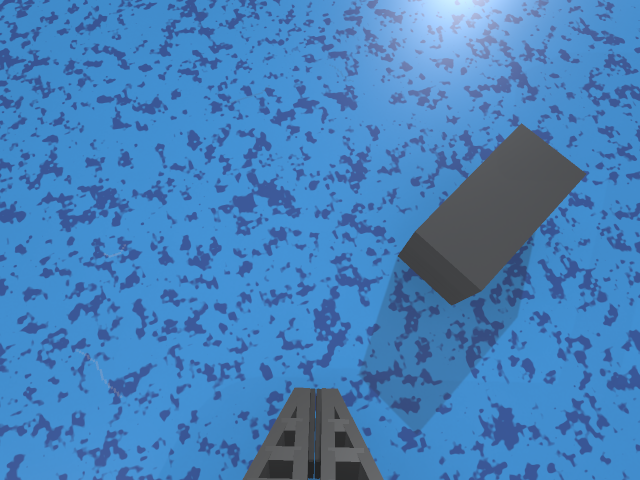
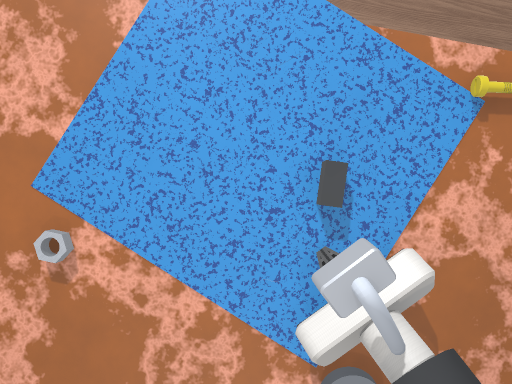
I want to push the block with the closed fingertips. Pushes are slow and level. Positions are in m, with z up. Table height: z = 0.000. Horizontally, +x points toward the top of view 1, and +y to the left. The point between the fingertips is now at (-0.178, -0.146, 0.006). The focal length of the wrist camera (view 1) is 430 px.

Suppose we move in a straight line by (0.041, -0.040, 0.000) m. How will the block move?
It slides along with almost no turn.

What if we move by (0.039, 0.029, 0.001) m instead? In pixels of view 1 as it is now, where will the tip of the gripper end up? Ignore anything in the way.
(225, 266)

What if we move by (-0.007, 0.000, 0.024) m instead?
(315, 436)

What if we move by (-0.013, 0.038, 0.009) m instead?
(170, 453)
